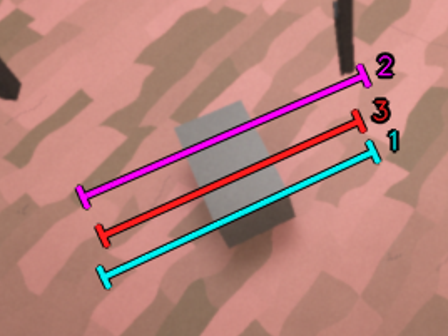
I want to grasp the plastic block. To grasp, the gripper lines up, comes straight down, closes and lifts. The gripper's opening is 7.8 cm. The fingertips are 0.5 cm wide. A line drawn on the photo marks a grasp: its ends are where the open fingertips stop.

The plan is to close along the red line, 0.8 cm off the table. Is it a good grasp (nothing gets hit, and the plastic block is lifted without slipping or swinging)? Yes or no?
Yes
